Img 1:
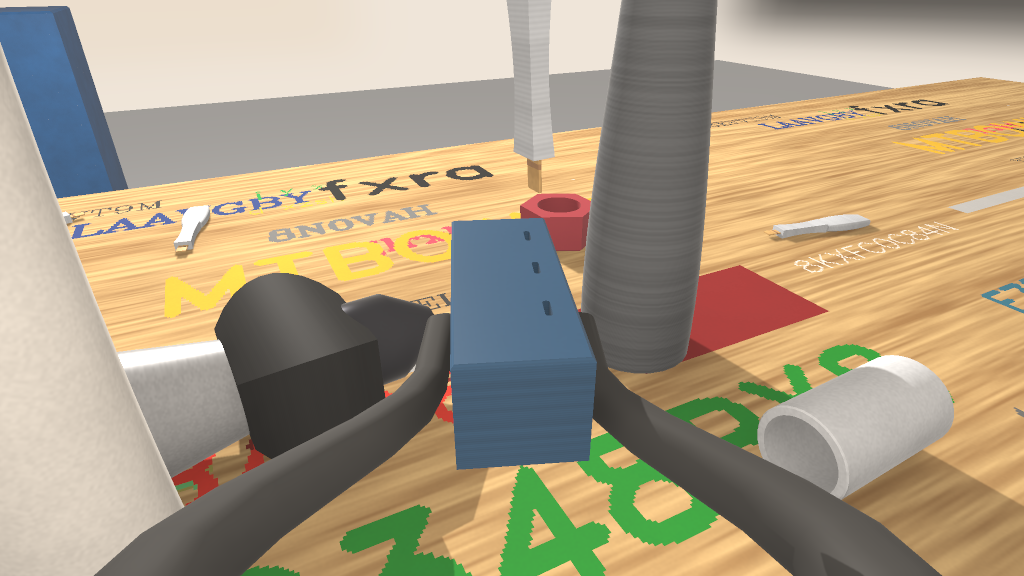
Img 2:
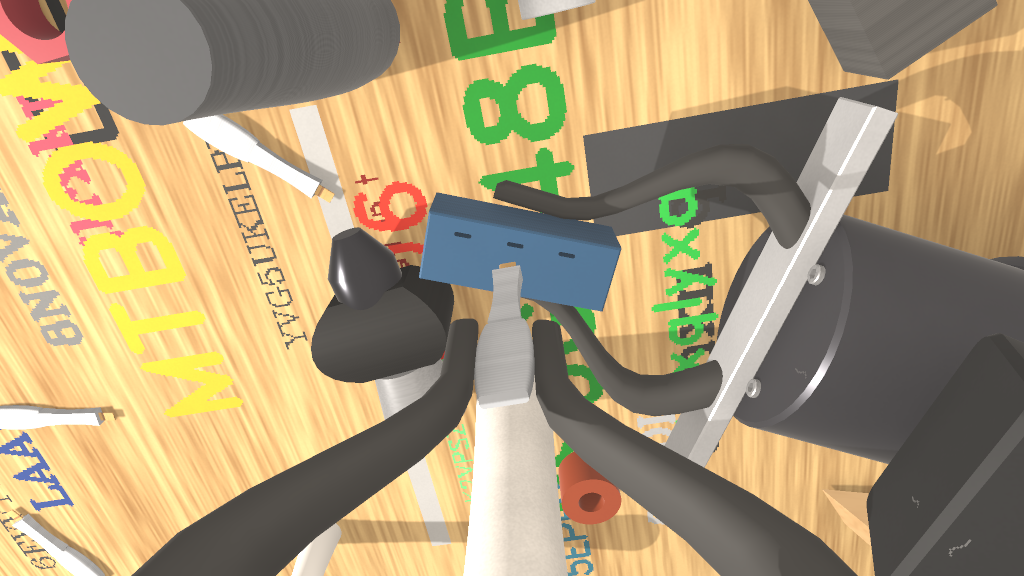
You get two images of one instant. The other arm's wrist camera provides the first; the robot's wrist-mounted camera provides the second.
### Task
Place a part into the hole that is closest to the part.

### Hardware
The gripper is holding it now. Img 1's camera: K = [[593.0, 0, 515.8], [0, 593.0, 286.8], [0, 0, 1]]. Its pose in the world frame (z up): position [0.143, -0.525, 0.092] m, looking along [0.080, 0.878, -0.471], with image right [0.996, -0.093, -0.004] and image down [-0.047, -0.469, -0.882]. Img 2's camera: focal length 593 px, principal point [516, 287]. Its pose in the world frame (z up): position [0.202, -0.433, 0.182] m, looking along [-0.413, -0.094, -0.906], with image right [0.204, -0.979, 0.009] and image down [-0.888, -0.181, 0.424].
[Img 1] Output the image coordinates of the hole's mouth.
[536, 267]
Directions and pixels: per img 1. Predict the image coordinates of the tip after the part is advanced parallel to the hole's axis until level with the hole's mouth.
[534, 262]
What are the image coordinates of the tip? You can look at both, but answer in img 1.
[535, 189]
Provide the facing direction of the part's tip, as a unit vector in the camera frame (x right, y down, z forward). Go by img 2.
[0.00, -0.46, 0.89]
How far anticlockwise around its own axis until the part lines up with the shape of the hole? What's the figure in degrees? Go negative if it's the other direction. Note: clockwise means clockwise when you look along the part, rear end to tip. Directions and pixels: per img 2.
-22.7
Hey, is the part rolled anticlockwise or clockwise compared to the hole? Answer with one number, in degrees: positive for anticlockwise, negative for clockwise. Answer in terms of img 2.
+22.7
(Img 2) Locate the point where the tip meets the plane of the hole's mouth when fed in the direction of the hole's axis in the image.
[508, 244]
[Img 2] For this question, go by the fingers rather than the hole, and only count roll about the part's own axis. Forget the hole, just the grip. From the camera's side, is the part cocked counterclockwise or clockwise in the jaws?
counterclockwise
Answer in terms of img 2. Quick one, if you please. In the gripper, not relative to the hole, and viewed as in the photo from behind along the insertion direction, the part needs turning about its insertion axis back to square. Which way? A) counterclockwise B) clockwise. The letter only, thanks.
B
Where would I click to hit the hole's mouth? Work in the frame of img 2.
[515, 245]
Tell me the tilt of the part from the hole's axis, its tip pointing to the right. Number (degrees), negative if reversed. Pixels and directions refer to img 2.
+0.6
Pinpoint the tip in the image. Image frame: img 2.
[507, 263]
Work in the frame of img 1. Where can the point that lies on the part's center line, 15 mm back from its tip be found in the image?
[531, 83]
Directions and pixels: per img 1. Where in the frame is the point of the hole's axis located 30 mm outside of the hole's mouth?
[539, 59]
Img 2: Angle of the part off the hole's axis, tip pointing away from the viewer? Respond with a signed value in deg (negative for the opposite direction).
-2.6
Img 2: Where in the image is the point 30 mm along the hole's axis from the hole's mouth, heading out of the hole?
[516, 302]
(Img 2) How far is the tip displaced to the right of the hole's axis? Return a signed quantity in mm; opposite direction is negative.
-1.7
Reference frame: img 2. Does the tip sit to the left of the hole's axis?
Yes
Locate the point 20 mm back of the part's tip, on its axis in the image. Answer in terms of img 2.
[506, 309]
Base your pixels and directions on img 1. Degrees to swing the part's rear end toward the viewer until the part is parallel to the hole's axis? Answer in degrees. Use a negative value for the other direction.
-0.3
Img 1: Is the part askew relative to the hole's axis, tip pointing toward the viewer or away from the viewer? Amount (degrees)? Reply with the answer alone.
0.3 deg away
